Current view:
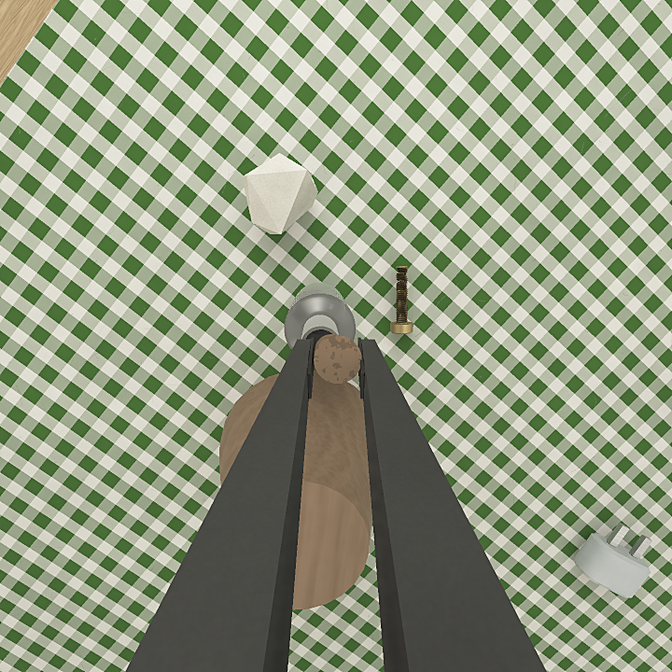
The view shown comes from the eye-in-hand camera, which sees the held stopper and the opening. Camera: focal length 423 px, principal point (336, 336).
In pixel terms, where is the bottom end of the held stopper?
(330, 350)
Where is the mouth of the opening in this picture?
(320, 346)
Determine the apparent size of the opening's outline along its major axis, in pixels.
34 px
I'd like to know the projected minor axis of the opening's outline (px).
33 px
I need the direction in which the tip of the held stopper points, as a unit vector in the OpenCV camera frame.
[-0.08, -0.05, 1.00]
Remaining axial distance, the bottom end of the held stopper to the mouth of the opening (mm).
Can't tell exactly from nearly end-on: about 11 to 29 mm. A look from the side would settle it.
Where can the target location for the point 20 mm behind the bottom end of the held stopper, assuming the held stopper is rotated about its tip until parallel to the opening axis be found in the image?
(332, 364)
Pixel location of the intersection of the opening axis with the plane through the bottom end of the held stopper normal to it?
(321, 356)
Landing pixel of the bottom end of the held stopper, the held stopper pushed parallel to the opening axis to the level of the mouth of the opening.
(329, 340)
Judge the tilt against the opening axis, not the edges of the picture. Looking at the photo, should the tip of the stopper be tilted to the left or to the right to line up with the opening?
To the right.
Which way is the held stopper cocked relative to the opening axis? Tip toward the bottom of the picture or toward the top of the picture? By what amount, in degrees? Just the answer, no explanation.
down, 8°
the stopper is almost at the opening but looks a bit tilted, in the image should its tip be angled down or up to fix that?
its tip should be angled up.
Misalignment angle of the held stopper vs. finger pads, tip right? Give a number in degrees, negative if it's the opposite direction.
-4
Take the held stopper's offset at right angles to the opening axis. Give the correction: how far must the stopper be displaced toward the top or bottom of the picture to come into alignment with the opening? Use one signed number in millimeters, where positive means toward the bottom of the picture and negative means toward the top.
+2.2 mm
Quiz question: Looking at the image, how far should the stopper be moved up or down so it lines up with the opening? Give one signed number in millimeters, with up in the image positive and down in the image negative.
-2.2 mm
